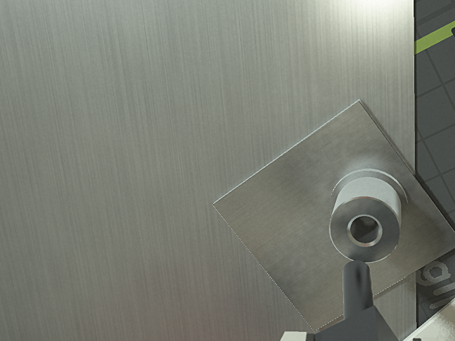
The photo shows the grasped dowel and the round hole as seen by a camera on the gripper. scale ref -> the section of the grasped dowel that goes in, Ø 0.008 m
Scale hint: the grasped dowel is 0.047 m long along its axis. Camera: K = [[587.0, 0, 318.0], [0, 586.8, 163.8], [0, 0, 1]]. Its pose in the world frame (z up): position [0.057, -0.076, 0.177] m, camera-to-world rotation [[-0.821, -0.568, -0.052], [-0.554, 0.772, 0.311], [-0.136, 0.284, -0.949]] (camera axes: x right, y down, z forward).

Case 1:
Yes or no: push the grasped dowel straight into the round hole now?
No. Swing the grasped dowel's back end 7° left and 4° toward the camera, pivoting on its tip. Shift the grasped dowel 12.3 mm toward the camera. Then guide it straight in.
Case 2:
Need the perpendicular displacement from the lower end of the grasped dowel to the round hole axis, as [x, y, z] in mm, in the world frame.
[5.2, -11.2, 0.0]
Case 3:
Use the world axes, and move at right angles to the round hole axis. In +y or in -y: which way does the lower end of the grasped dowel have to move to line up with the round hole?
-y
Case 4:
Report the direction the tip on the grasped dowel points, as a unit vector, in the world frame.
[0.14, -0.01, -0.99]
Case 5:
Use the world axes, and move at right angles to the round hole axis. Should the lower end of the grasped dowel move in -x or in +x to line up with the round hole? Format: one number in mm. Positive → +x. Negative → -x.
5.2
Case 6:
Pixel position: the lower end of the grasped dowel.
(356, 272)
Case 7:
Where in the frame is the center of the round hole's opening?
(364, 230)
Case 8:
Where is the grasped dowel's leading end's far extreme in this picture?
(354, 284)
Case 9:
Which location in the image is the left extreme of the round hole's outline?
(350, 228)
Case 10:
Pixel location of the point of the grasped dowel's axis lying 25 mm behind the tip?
(360, 327)
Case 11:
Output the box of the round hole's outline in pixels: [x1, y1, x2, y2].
[349, 217, 379, 244]
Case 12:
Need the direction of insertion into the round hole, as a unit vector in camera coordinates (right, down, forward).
[0.14, -0.28, 0.95]
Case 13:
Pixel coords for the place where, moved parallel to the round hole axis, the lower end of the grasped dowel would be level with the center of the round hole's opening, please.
(356, 269)
